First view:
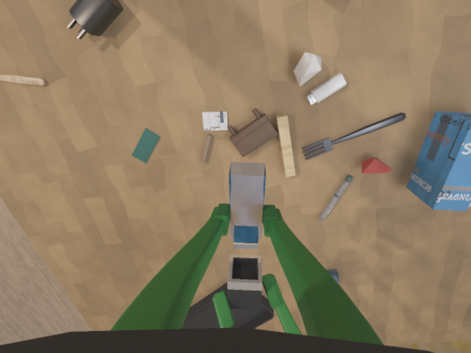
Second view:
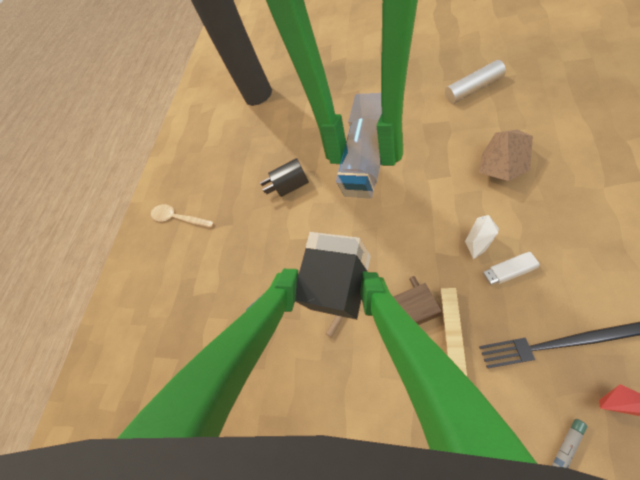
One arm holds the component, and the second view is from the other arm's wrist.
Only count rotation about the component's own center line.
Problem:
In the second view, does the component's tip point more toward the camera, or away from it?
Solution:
toward
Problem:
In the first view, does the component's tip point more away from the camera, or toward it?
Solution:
away
